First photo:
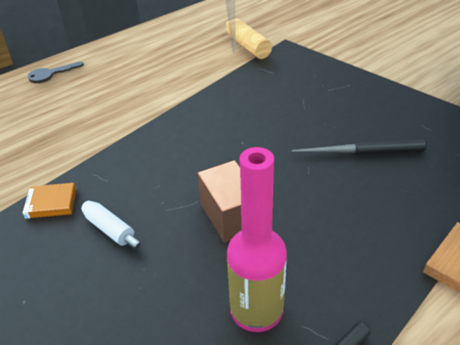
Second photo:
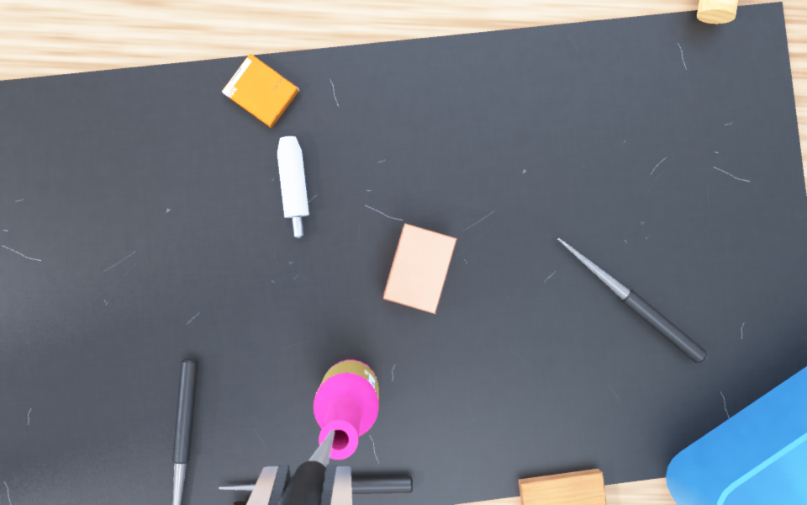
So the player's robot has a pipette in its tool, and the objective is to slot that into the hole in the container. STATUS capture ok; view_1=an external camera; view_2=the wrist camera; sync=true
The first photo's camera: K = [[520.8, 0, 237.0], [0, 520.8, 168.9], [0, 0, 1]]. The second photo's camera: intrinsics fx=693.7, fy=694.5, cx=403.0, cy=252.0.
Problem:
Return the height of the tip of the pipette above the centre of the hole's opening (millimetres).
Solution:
42.6 mm

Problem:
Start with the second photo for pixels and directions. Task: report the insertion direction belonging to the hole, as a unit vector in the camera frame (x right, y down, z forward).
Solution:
[-0.04, 0.02, 1.00]

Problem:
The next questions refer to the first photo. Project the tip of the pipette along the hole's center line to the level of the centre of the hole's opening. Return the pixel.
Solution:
(236,143)

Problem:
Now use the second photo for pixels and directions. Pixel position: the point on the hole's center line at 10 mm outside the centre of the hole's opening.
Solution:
(336,447)

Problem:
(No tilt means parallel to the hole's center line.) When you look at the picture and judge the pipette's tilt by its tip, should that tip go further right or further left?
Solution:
The tip should go further left.

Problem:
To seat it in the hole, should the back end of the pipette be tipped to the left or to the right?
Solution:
right

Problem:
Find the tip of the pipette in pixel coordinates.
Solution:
(332,431)

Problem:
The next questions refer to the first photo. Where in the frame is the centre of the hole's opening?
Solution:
(256,158)

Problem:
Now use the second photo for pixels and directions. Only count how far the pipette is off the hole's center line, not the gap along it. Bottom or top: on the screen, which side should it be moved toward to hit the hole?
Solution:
bottom

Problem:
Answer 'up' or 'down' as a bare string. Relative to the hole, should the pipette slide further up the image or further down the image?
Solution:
down

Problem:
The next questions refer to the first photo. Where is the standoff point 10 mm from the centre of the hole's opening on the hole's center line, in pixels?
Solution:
(256,139)

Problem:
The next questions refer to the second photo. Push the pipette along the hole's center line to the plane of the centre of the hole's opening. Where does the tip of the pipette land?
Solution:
(340,403)

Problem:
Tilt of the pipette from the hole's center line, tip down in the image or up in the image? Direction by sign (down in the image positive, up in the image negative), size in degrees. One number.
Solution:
0

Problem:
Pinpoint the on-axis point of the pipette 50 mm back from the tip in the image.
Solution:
(309,483)

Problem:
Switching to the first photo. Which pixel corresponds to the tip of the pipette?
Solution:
(234,52)

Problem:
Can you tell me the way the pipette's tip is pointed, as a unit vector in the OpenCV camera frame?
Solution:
[0.06, 0.73, 0.68]

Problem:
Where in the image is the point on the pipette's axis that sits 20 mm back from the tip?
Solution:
(230,0)

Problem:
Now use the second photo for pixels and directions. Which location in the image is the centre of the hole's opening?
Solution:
(338,439)
